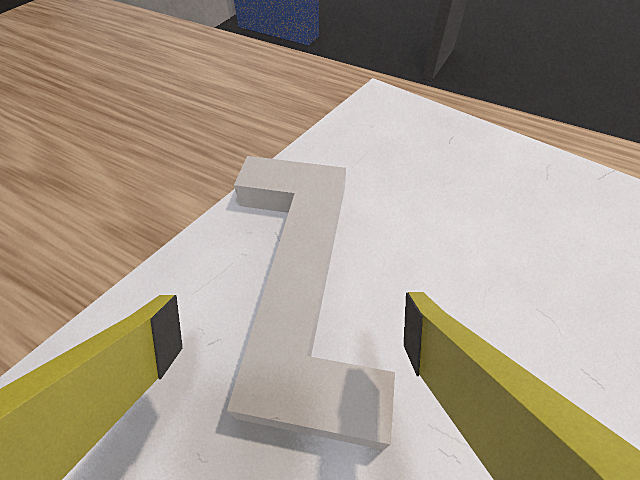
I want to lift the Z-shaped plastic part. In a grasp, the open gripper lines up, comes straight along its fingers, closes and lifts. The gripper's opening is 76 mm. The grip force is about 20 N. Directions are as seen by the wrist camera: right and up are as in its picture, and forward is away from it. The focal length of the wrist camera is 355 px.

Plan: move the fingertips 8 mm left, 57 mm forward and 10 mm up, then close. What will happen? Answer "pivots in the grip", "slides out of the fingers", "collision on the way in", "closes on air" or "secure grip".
secure grip

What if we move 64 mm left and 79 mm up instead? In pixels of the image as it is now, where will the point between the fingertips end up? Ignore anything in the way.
(102, 86)

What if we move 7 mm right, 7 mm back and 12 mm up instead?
(313, 287)

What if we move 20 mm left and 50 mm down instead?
(233, 469)

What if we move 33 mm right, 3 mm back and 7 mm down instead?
(390, 344)

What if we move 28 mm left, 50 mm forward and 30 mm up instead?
(240, 234)

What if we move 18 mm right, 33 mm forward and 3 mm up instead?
(340, 295)
